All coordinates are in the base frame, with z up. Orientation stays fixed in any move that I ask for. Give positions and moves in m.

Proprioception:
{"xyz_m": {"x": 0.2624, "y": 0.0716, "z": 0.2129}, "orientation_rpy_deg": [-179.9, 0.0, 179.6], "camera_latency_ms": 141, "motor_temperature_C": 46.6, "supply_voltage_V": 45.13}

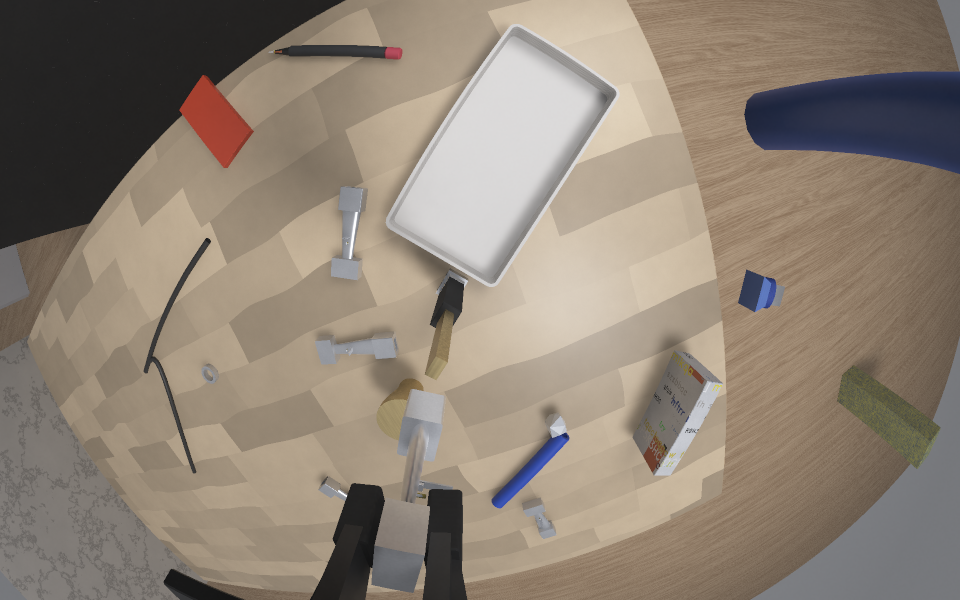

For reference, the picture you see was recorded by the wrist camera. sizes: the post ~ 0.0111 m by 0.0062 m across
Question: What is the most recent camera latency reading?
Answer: 141 ms
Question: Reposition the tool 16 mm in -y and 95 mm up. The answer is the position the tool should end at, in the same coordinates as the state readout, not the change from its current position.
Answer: {"x": 0.2624, "y": 0.0556, "z": 0.3079}
